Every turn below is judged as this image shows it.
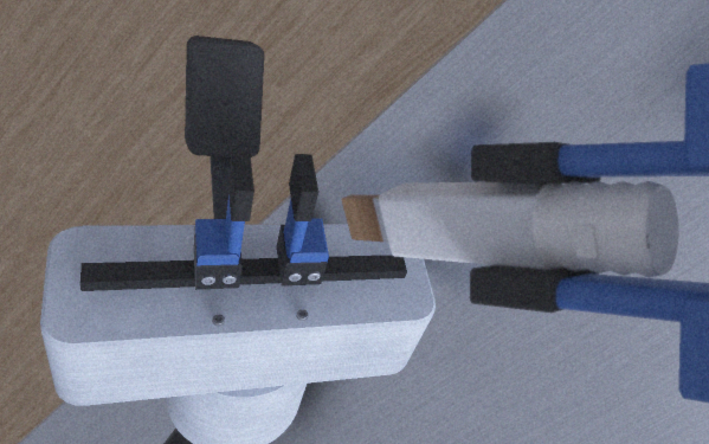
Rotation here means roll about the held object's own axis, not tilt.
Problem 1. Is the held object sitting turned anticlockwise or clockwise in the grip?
anticlockwise
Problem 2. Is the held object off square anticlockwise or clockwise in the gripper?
anticlockwise
